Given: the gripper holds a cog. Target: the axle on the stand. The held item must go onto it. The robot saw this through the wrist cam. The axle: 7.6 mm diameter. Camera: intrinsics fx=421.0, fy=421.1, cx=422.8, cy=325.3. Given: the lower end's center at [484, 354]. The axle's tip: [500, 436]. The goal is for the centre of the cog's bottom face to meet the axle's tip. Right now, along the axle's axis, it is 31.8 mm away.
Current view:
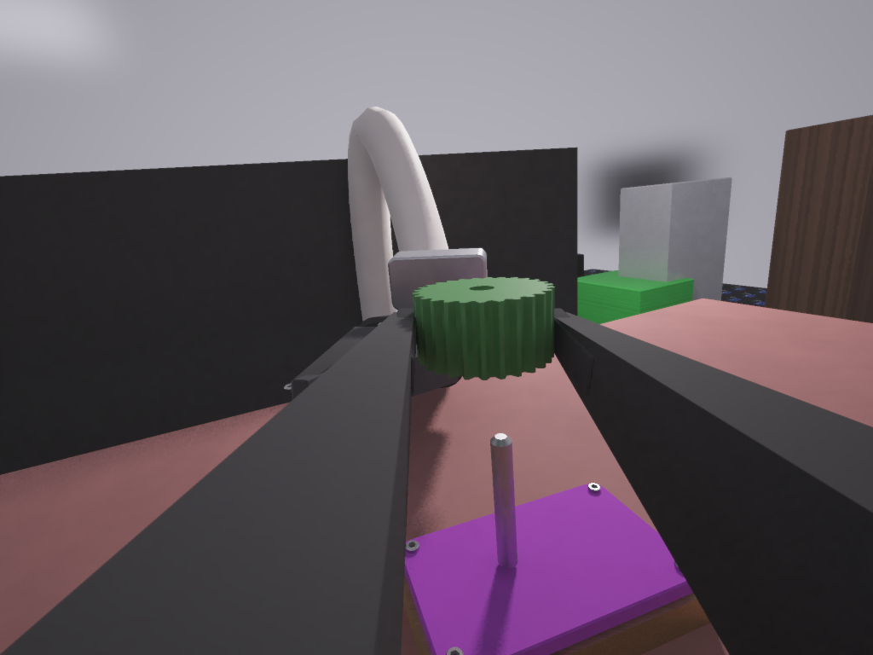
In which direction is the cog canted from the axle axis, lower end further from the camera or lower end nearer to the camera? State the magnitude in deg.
Nearer, 0.8 degrees
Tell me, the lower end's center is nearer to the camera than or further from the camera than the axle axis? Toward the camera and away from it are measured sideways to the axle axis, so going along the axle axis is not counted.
Nearer
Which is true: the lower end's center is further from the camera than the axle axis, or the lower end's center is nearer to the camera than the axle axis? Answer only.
Nearer
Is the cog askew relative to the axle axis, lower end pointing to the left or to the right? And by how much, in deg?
Left, 1.4 degrees
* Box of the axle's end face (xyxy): [494, 433, 506, 439]
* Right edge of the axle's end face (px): [506, 436]
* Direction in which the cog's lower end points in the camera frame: [0.07, 0.96, 0.25]
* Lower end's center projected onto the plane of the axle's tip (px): [489, 442]
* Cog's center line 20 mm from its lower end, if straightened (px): [480, 293]
